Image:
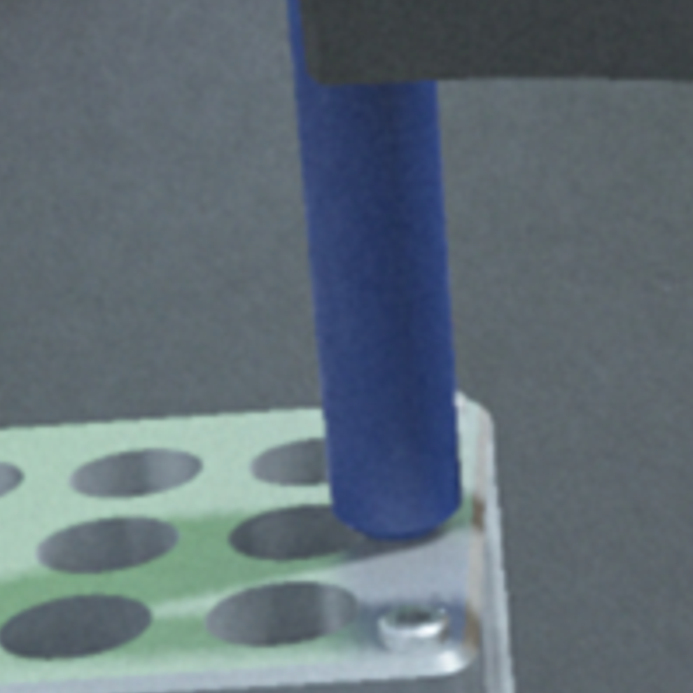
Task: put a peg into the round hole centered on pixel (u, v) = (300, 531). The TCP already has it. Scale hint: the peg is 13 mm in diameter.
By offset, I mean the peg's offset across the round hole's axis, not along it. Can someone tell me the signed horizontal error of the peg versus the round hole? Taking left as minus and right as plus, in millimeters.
+10 mm

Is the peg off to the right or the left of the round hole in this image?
The right

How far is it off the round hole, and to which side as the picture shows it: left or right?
10 mm to the right

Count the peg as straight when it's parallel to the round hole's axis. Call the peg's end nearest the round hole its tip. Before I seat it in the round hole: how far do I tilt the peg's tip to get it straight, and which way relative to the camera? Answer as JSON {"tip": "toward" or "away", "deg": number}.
{"tip": "toward", "deg": 7}

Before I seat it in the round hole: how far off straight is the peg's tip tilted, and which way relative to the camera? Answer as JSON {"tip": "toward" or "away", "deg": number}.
{"tip": "away", "deg": 7}
